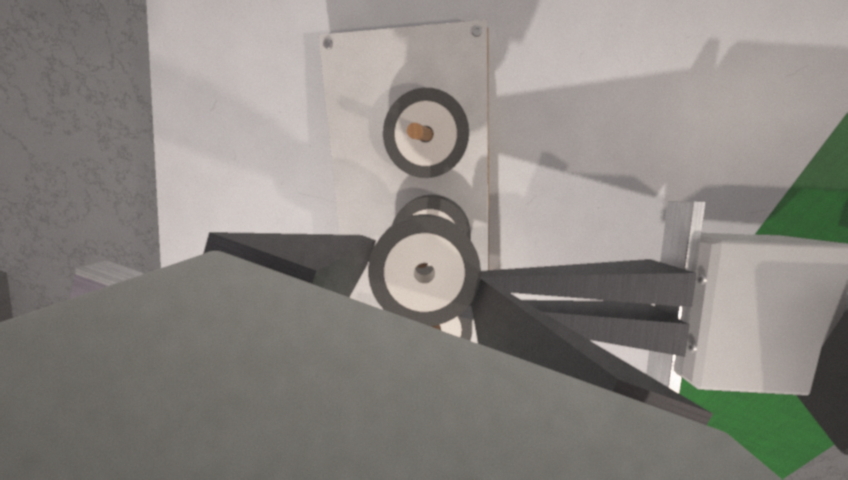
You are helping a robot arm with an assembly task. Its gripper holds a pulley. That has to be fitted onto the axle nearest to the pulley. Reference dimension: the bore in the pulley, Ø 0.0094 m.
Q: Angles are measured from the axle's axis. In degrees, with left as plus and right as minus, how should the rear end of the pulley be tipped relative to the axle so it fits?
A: +4°

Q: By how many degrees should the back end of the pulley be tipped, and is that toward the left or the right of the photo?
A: 4°, toward the left.

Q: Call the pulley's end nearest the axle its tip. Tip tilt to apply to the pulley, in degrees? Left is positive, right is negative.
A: -4°

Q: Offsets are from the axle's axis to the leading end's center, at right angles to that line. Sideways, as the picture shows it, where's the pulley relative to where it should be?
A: Too far right

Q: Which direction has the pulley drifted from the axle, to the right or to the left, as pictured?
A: It has drifted to the right.

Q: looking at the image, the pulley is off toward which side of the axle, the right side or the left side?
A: the right side

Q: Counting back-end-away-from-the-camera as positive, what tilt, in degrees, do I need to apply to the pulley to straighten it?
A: 7 degrees

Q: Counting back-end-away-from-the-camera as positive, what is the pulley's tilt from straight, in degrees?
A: -7 degrees

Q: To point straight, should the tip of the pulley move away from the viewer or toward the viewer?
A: toward
